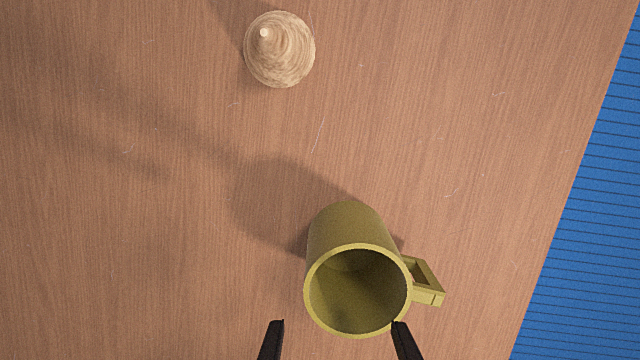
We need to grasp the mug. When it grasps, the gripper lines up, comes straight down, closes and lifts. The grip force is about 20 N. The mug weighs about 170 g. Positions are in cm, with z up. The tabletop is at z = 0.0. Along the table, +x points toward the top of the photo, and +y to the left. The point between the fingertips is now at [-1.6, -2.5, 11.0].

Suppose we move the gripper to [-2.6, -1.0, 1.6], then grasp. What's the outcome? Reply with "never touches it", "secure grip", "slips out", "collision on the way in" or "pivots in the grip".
secure grip

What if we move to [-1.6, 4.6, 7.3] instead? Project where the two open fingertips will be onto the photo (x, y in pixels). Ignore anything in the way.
[179, 283] and [265, 284]

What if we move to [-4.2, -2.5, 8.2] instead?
[290, 327] and [378, 328]

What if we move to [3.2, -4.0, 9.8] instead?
[314, 228] and [421, 229]

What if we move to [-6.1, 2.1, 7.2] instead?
[225, 340] and [306, 341]

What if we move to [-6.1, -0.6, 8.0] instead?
[262, 350] and [347, 351]
